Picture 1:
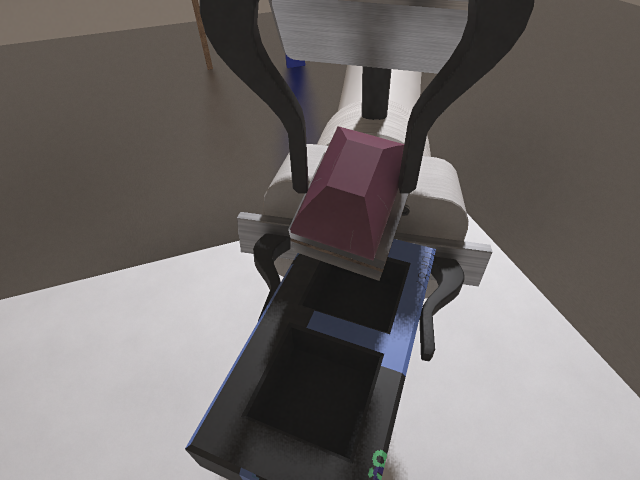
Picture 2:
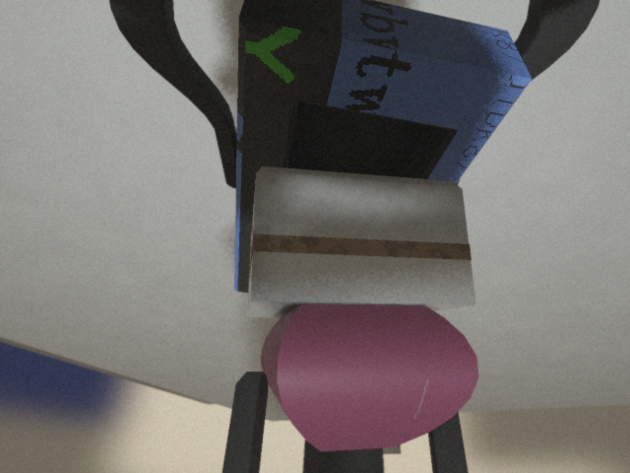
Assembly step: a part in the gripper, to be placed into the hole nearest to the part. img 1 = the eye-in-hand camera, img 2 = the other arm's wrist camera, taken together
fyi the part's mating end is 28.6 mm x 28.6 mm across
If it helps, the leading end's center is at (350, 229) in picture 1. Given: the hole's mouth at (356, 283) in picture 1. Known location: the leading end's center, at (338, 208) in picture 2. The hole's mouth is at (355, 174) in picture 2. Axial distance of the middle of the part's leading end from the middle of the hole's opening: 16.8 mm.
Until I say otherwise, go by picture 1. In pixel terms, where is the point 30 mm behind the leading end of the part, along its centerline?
(354, 178)
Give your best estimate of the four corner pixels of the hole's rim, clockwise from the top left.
(331, 244), (407, 264), (387, 330), (301, 303)
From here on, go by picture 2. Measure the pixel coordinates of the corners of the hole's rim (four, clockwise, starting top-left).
(298, 104), (450, 133), (395, 223), (280, 206)
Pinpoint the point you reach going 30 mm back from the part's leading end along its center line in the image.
(342, 398)
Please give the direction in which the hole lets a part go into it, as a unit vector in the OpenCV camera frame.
[0.04, -0.82, 0.58]
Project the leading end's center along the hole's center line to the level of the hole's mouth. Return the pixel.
(338, 142)
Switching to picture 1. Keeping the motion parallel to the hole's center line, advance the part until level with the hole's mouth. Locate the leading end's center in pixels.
(348, 262)
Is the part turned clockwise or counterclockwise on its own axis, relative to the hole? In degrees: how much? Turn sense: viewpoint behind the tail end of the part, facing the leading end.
0 degrees
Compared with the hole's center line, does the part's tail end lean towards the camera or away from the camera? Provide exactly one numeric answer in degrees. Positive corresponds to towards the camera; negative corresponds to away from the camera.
+19
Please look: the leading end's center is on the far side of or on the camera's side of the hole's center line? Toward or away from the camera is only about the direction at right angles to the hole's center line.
far side
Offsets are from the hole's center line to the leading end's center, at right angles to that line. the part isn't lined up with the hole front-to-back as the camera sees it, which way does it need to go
forward, toward the camera
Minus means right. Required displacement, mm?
-3.3 mm
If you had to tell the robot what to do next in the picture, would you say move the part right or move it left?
I'd say move it right.
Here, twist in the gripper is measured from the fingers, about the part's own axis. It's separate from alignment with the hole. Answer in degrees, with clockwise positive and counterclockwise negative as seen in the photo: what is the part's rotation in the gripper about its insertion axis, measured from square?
+20°
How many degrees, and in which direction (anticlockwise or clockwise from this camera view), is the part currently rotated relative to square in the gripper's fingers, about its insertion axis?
20°, clockwise
